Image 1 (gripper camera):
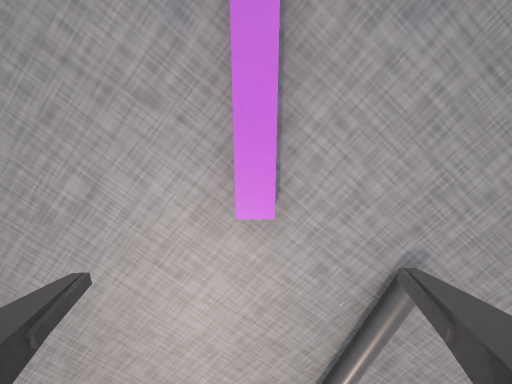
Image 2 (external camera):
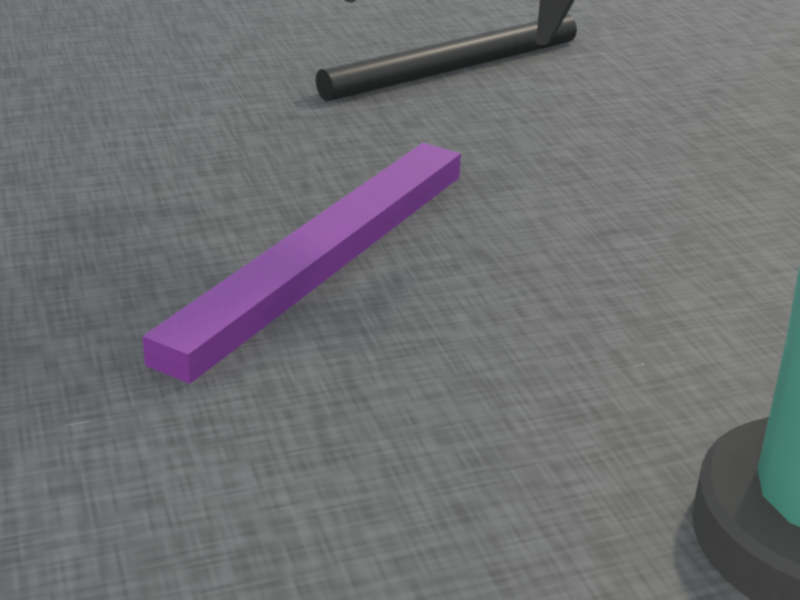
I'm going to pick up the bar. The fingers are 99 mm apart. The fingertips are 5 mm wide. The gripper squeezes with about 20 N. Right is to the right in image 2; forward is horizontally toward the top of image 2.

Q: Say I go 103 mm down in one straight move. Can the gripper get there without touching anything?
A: No.
